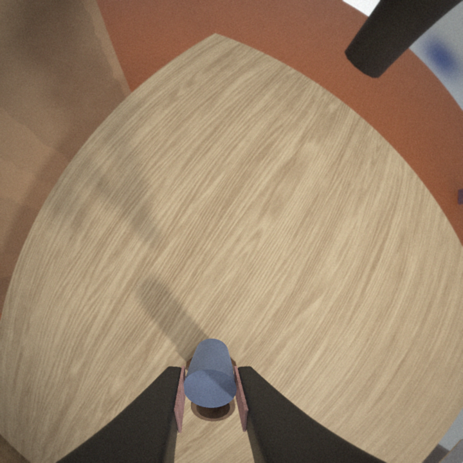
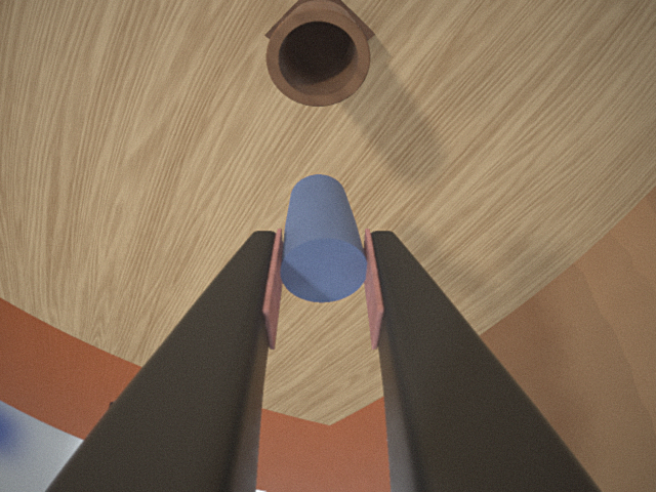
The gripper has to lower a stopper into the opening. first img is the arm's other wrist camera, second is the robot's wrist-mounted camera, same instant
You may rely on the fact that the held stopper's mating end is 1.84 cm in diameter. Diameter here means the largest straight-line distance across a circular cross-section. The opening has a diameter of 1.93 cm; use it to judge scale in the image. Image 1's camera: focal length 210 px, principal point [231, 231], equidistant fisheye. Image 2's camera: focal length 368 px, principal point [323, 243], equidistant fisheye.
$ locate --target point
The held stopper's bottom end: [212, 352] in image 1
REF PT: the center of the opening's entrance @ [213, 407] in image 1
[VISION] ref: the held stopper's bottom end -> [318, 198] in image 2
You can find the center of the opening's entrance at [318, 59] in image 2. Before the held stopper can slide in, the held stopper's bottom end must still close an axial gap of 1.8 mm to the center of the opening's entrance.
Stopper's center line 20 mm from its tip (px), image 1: [210, 374]
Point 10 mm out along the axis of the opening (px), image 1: [213, 418]
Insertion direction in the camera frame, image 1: [-0.11, 0.11, 0.99]
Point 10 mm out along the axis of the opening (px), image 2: [317, 68]
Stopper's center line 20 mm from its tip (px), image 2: [321, 242]
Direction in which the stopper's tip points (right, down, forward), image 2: [-0.05, -0.62, 0.78]
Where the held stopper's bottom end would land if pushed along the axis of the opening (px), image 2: [318, 195]
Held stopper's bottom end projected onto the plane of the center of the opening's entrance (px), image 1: [212, 350]
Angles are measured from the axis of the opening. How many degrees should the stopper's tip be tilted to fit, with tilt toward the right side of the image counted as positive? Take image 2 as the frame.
3°
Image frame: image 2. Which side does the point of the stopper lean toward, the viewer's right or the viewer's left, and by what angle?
The viewer's left, 3°
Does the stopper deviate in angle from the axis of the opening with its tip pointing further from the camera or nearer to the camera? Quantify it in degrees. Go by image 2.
2° further
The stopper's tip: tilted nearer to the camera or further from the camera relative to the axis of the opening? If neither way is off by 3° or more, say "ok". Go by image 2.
ok
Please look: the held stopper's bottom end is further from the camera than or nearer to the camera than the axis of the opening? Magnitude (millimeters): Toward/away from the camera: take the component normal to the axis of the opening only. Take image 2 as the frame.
39.8 mm further
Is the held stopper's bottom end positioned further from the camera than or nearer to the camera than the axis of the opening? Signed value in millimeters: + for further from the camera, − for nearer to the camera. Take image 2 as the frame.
39.8
